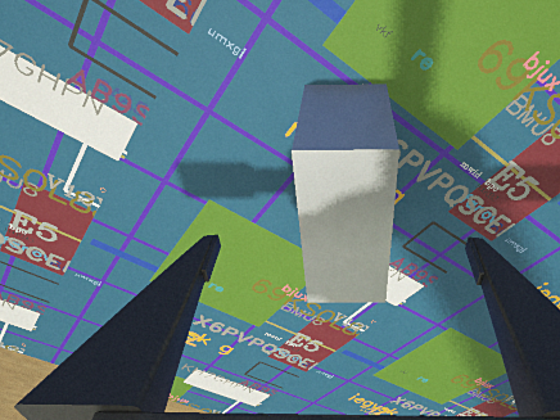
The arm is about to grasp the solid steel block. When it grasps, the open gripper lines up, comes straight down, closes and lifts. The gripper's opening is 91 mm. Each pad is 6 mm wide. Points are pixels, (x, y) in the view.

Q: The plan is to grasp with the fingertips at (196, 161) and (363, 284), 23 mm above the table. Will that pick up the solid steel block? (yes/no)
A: no
